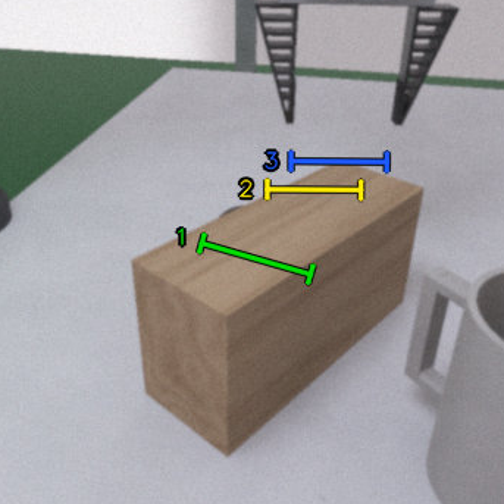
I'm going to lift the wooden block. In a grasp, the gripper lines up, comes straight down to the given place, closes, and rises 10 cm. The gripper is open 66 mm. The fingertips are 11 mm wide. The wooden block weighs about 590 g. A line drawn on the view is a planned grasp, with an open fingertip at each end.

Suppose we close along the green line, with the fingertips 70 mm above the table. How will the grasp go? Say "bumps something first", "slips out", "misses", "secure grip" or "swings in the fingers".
bumps something first
